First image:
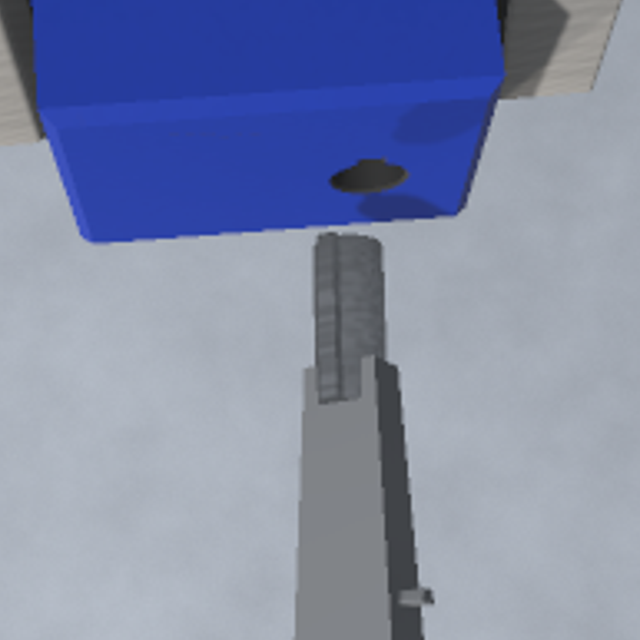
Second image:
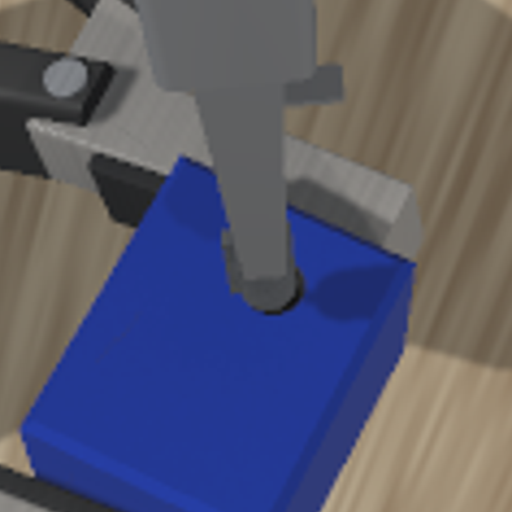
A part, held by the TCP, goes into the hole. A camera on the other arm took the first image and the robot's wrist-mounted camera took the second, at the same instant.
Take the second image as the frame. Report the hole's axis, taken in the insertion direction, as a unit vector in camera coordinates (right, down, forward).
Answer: [-0.06, 0.40, 0.92]

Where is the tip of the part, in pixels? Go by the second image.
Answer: (267, 284)

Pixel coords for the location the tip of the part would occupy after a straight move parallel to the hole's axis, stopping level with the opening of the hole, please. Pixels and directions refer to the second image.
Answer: (268, 305)

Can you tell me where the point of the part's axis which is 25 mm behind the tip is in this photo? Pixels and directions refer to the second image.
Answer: (253, 176)

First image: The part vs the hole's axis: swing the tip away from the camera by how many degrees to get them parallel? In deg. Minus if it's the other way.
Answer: -0.9

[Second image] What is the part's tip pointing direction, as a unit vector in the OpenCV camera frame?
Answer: [-0.02, 0.35, 0.94]

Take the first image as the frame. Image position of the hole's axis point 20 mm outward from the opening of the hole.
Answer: (396, 438)

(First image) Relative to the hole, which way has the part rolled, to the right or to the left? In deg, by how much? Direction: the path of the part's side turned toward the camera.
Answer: 31.8° left

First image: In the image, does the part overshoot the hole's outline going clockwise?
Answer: No.

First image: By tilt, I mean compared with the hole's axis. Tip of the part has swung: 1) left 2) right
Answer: 2

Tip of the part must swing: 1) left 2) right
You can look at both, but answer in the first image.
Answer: 1

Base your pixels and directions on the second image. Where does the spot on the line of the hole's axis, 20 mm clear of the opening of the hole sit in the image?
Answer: (272, 191)

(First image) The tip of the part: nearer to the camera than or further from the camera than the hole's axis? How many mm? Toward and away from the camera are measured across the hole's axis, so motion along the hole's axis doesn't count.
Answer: 0 mm

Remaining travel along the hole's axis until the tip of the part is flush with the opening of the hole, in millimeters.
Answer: 5 mm

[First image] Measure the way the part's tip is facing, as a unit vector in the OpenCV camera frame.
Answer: [-0.02, -0.96, 0.27]

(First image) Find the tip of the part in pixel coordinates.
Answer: (347, 245)

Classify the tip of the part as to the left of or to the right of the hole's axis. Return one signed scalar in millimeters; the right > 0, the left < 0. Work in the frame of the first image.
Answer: -2

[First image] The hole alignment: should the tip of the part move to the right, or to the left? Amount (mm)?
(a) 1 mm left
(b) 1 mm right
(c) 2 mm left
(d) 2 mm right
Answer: d

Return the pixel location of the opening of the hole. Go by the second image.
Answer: (273, 285)

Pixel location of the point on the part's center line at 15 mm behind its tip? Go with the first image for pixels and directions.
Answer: (353, 442)

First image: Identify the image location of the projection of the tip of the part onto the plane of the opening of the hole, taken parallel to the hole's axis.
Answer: (341, 183)

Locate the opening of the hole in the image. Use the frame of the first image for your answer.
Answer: (369, 178)

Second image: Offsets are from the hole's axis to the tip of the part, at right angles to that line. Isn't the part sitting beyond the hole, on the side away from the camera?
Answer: No

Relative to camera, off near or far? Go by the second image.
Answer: Near
